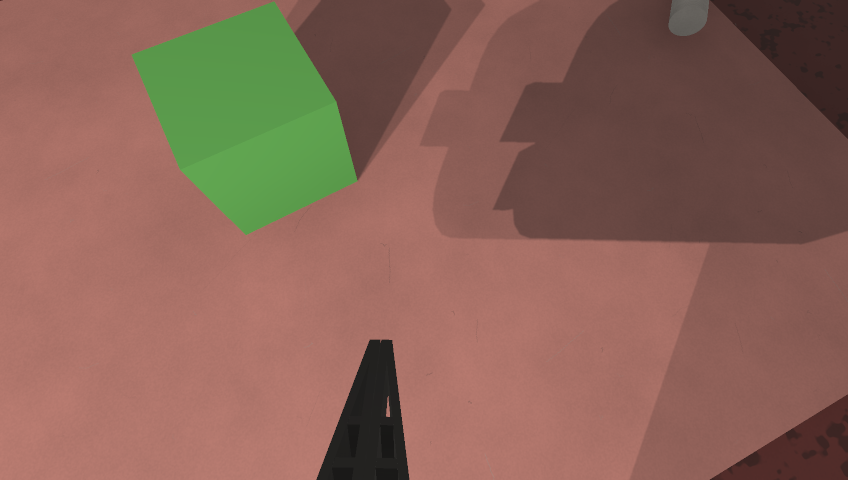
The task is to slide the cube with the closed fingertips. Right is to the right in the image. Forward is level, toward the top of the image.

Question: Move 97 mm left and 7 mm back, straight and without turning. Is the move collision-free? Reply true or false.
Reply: true

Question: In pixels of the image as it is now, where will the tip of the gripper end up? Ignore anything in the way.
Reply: [10, 383]

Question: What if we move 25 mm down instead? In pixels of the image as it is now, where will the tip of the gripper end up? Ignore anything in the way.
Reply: [387, 364]

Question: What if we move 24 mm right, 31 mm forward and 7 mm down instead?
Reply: [463, 256]

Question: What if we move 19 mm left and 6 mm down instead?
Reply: [317, 358]

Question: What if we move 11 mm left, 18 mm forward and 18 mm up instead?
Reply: [334, 274]

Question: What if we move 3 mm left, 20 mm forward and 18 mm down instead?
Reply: [379, 299]

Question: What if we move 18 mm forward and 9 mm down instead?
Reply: [386, 299]

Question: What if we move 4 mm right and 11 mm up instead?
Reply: [394, 351]
